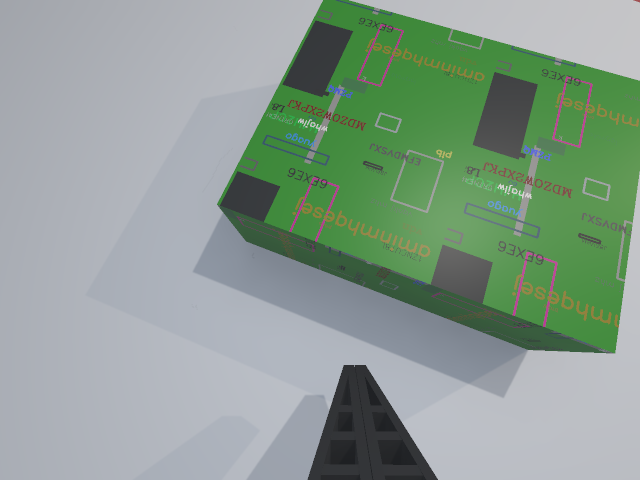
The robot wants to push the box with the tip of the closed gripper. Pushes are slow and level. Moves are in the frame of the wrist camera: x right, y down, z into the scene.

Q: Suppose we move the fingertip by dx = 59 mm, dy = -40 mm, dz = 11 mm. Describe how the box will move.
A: It slides, and turns counterclockwise by about 20° (seen from above).

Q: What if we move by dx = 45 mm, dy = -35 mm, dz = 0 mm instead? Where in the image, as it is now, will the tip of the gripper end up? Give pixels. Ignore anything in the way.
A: (483, 277)

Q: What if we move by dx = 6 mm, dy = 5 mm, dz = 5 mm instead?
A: (369, 385)
